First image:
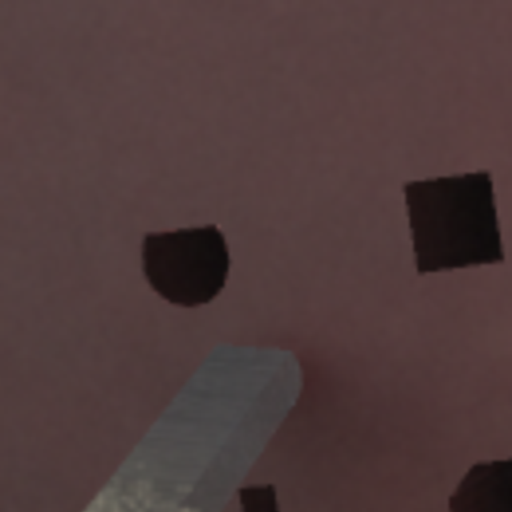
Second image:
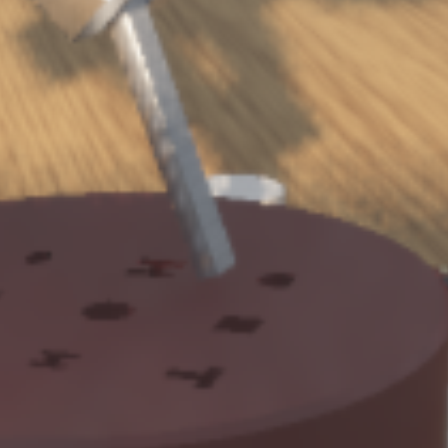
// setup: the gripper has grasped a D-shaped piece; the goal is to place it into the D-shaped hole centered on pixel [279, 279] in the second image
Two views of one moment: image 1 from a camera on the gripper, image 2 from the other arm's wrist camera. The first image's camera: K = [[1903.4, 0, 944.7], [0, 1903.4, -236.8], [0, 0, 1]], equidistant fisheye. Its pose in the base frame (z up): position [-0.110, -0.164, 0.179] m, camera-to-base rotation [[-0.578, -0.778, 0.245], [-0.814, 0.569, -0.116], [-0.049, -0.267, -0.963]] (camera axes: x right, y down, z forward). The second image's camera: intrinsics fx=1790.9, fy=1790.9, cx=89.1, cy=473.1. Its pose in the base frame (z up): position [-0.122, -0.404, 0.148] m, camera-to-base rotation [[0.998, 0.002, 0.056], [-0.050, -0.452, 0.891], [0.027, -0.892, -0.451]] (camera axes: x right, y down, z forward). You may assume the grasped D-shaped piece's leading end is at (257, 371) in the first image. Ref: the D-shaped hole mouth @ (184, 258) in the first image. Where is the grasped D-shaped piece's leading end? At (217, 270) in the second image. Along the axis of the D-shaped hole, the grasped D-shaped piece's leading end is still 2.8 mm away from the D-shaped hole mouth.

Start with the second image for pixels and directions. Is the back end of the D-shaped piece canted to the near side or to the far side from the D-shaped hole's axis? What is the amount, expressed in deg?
8 degrees to the far side
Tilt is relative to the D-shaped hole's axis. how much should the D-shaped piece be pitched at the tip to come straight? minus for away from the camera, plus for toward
-8°
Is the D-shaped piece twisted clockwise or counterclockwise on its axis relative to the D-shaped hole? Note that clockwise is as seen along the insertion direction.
clockwise
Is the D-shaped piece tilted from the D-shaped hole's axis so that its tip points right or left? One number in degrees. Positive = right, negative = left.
19
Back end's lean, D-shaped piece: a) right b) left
b
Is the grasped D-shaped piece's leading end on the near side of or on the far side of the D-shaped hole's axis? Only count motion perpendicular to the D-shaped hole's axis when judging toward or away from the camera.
near side
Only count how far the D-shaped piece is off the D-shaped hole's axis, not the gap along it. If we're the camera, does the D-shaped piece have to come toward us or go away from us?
away from us
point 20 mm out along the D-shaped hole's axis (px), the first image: (68, 271)
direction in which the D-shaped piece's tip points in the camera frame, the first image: [0.00, -0.15, 0.99]
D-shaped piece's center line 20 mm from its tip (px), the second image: (179, 162)
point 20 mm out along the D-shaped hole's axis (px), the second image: (280, 169)
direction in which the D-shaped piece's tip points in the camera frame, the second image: [0.35, 0.90, 0.25]
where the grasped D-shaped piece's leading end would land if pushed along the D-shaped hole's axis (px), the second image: (217, 285)
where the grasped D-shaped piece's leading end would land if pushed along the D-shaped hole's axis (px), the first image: (270, 368)
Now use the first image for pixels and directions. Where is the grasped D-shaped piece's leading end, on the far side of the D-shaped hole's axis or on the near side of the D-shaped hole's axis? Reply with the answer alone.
near side
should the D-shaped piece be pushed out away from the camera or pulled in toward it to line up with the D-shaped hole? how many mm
pushed out away from the camera, 5 mm
